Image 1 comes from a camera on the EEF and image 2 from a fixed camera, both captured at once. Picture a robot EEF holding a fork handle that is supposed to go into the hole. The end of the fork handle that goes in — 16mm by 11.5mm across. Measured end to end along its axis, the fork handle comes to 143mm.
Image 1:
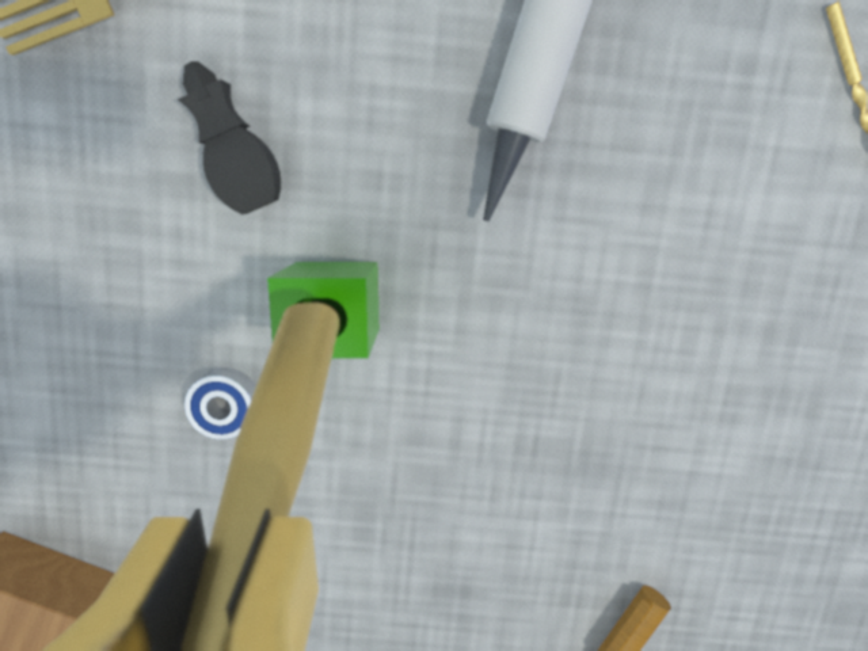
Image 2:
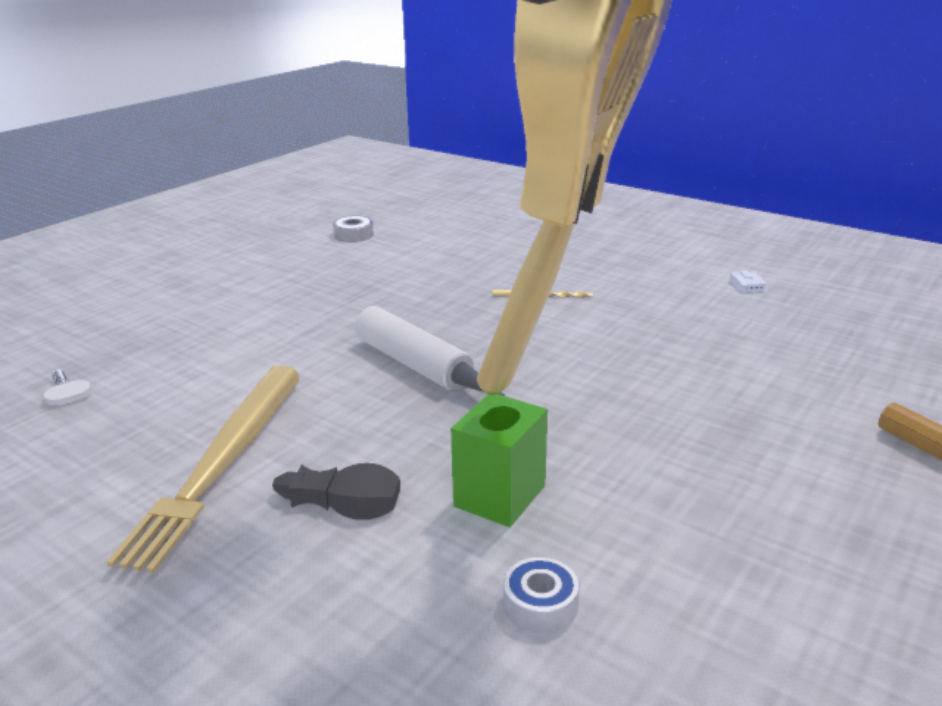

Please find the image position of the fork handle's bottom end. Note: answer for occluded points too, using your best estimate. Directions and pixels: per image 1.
[313, 313]

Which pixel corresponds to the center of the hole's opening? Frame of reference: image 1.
[318, 318]

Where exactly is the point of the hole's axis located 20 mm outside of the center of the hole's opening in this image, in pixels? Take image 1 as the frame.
[304, 335]

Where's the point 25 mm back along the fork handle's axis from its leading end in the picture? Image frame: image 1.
[297, 366]

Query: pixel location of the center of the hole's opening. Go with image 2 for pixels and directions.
[500, 418]

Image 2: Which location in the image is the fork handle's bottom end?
[491, 387]

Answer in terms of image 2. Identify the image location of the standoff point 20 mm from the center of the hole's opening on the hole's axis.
[500, 373]

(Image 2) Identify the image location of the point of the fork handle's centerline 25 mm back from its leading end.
[511, 337]

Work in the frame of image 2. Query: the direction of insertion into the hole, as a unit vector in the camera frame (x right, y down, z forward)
[0.02, 0.88, 0.48]

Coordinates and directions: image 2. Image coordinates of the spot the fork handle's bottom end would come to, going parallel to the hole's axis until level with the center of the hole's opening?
[491, 413]

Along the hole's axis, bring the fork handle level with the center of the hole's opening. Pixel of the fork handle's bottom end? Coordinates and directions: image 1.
[321, 304]

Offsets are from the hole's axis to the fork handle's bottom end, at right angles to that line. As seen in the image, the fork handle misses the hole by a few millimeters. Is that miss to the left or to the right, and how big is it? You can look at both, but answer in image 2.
To the left, 3 mm

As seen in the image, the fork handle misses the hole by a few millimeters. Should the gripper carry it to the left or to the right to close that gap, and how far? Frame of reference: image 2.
To the right, 3 mm

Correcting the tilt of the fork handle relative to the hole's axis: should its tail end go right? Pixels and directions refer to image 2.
No

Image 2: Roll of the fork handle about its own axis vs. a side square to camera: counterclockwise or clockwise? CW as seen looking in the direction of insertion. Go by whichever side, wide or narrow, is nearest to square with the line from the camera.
Clockwise

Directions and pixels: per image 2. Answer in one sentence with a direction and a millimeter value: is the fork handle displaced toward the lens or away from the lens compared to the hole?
It is displaced 3 mm away from the lens.

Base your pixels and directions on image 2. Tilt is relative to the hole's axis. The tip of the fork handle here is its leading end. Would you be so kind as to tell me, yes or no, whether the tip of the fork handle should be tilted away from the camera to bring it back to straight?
No

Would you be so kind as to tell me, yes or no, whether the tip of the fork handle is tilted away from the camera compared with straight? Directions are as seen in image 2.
Yes

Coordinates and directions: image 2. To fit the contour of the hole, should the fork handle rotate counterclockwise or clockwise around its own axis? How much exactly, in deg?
0°

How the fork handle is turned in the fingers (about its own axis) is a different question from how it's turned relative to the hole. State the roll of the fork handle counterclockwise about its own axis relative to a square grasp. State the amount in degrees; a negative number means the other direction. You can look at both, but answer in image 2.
0

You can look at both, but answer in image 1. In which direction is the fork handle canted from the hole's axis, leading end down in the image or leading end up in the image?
Up

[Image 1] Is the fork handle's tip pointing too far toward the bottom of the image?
No
